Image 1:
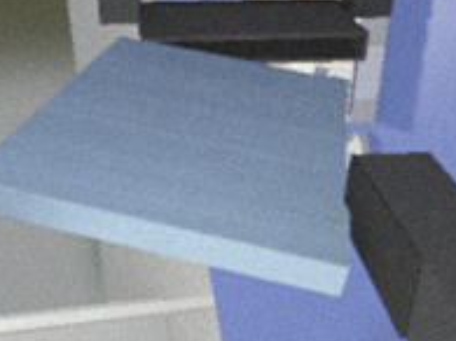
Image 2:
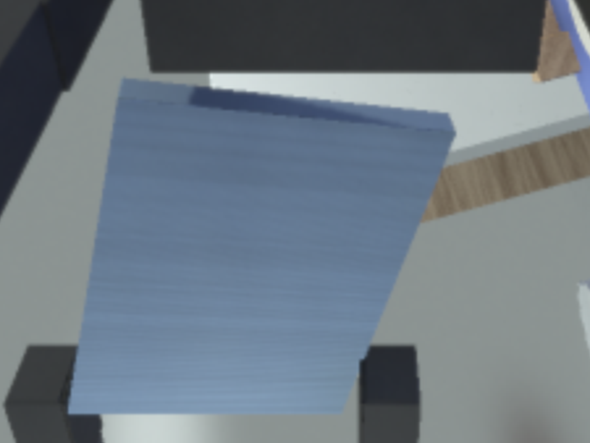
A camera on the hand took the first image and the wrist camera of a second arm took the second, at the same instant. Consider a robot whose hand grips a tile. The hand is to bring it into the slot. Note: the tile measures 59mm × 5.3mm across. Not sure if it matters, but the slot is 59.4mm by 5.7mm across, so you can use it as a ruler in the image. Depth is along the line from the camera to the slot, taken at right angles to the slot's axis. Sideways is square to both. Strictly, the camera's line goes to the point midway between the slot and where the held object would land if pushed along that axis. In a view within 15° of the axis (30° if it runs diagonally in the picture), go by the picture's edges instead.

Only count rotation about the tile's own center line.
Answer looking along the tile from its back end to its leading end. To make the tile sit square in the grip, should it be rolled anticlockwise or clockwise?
anticlockwise

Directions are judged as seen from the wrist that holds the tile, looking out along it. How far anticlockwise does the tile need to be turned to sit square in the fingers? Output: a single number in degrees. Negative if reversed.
8

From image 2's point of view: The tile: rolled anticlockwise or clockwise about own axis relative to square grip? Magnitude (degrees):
anticlockwise, 8°

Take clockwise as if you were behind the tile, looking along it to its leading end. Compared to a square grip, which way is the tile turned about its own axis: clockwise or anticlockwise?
clockwise
